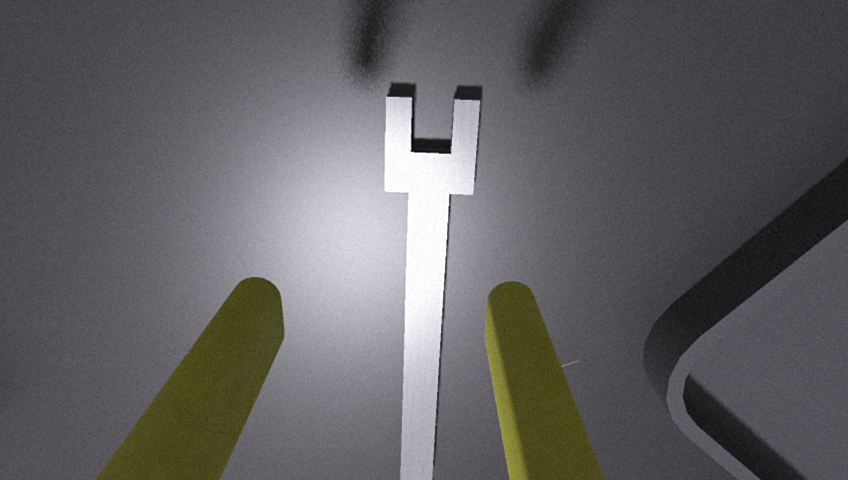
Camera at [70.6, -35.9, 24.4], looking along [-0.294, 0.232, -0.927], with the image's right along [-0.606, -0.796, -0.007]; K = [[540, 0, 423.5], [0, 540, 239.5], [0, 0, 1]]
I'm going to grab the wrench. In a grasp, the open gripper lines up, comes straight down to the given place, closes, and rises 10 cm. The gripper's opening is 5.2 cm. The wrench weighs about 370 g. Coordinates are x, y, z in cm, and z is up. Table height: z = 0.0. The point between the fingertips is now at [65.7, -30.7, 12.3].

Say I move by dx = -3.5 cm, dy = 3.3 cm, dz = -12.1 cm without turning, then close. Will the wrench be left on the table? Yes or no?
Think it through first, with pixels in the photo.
Open fingertips: [343, 275] and [447, 277]
Their height above the table: 0.2 cm
Way in: clear.
The fingers overlap it by 0.9 cm from their tips.
Width at the pads: 1.8 cm
Once gripped, the pads press on it head-on.
Weight: about 370 g
Center of mass: [424, 298], 1.1 cm horizontally from the middle of where it's gripped
The pads can hold that.
Answer: No

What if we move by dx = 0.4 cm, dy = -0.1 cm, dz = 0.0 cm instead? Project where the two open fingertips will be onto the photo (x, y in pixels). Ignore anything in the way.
[274, 301] and [478, 304]

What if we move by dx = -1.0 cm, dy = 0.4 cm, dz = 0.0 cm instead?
[298, 348] and [495, 352]

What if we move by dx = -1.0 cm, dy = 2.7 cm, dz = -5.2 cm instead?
[282, 301] and [424, 303]

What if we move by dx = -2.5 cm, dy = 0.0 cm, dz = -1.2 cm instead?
[351, 354] and [530, 357]

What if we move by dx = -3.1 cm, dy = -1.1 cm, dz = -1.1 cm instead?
[395, 351] and [575, 354]

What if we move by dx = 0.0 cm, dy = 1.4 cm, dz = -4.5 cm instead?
[285, 269] and [438, 272]
